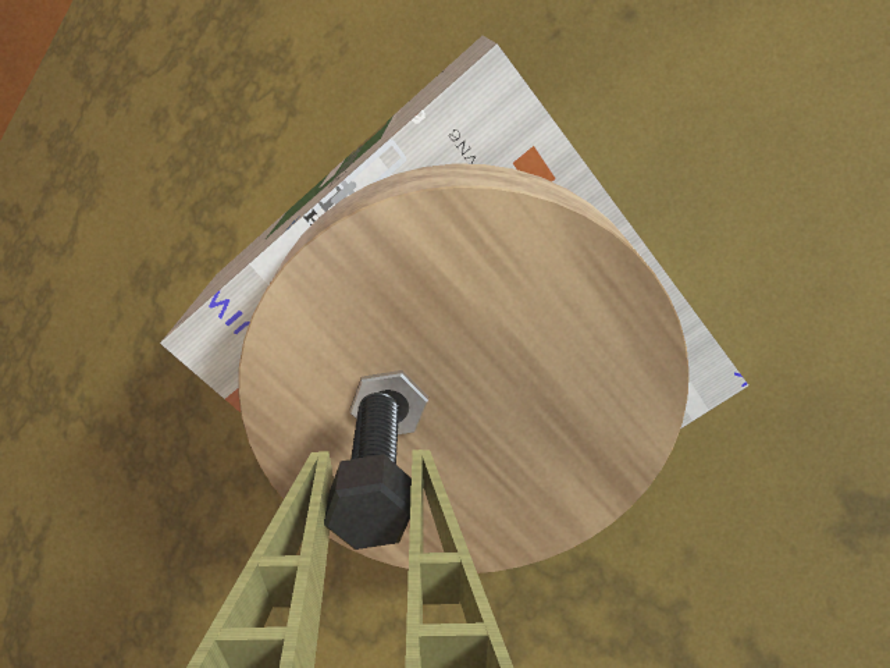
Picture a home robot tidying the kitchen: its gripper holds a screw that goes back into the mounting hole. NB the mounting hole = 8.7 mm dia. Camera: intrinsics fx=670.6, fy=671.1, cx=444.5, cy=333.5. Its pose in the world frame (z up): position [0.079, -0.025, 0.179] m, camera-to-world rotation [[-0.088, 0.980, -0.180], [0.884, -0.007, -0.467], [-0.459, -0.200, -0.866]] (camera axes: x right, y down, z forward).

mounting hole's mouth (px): (388, 407)
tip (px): (378, 408)
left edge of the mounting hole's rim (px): (368, 405)
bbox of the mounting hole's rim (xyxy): [368, 389, 409, 424]
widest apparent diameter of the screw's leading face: 40 px
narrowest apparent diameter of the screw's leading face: 33 px
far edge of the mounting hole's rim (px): (386, 424)
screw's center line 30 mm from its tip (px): (368, 518)
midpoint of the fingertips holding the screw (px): (372, 467)
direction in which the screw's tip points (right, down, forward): [-0.03, -0.47, 0.88]
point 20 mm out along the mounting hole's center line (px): (381, 466)
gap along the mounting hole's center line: 9.0 mm
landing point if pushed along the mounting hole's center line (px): (382, 384)

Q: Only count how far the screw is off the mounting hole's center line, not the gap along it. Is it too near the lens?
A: Yes

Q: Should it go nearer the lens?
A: No

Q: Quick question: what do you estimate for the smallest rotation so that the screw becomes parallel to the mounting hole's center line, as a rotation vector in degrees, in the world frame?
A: [1, -2, 0]

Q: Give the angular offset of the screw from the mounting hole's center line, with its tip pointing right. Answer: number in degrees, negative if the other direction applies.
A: -1

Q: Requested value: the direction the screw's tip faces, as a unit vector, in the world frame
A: [-0.61, -0.44, -0.66]

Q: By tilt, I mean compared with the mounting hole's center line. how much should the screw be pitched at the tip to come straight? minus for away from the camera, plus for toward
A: -2°

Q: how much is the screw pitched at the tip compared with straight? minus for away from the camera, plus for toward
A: +2°

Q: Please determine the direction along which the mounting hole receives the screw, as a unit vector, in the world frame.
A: [-0.59, -0.43, -0.69]
